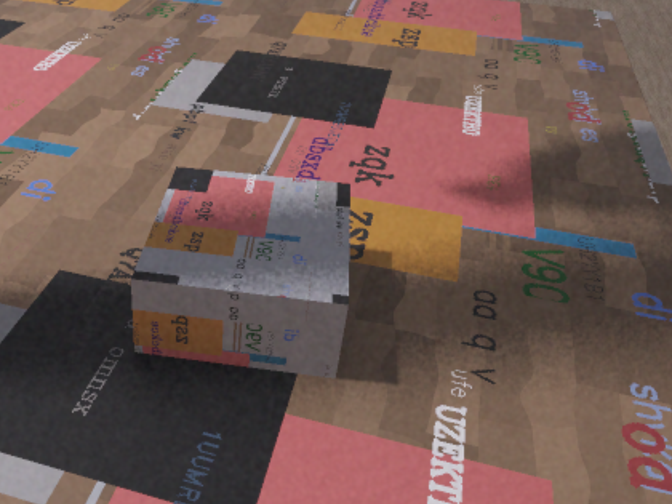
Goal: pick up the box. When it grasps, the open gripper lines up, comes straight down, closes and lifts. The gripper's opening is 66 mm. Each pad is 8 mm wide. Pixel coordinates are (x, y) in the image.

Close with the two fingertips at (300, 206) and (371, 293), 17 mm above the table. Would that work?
No
